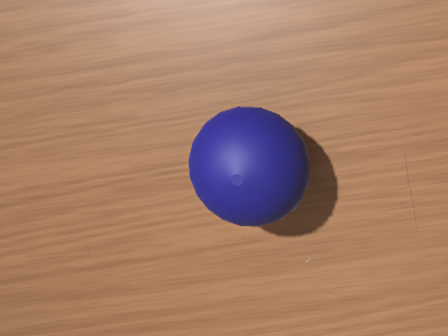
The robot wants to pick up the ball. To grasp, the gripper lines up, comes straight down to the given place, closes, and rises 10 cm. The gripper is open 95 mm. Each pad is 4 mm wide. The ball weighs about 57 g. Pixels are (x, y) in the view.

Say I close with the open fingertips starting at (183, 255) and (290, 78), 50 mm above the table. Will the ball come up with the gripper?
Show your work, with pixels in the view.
Way in: clear.
The fingers overlap it by 7 mm from their tips.
They meet a corner or a slope.
That's too steep for friction to hold.
Answer: No.
